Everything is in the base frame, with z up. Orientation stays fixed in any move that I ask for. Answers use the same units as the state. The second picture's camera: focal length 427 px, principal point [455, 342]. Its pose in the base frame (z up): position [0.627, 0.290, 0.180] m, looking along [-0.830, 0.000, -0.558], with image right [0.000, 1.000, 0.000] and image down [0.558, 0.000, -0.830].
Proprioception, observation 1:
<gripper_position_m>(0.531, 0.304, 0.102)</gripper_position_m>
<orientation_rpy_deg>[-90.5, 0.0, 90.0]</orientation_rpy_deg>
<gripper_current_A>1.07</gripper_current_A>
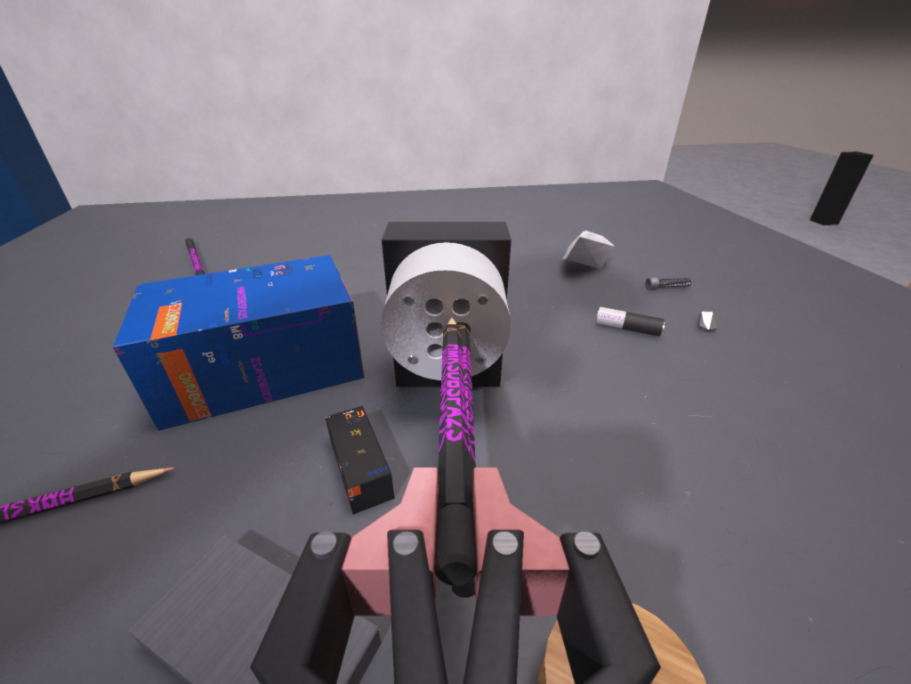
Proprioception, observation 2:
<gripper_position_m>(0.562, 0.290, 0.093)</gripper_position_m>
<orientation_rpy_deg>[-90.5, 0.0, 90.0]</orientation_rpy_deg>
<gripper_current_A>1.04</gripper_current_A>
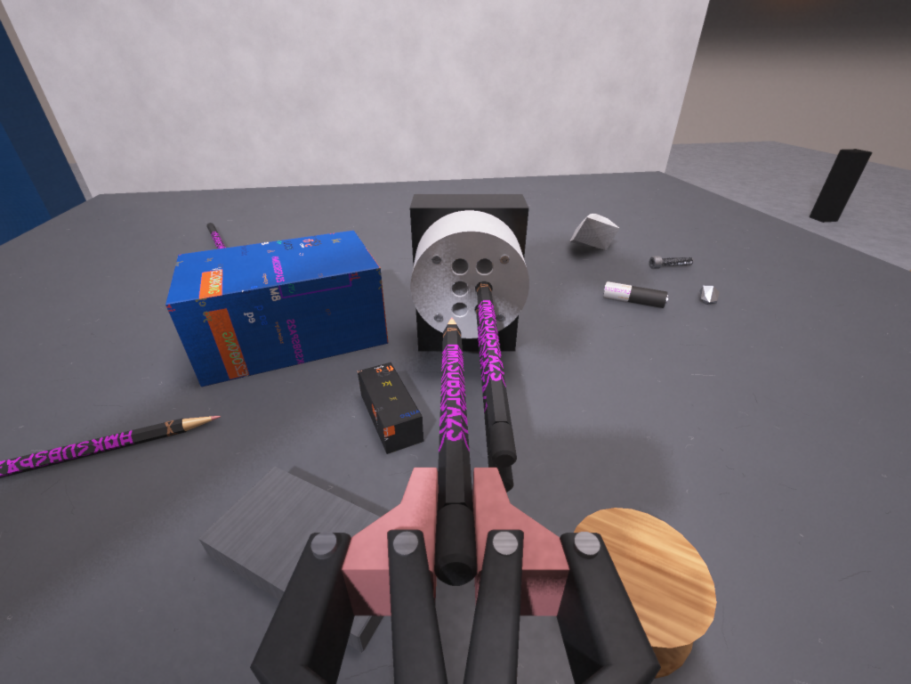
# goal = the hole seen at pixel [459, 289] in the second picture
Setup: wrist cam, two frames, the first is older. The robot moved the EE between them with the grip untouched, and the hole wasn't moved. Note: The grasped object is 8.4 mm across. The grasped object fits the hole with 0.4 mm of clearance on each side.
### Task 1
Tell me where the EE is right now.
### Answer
(0.562, 0.290, 0.093)
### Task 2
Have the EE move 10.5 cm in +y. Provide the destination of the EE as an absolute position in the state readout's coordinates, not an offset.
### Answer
(0.562, 0.395, 0.093)
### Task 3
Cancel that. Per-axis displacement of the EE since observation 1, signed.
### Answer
(0.031, -0.014, -0.009)
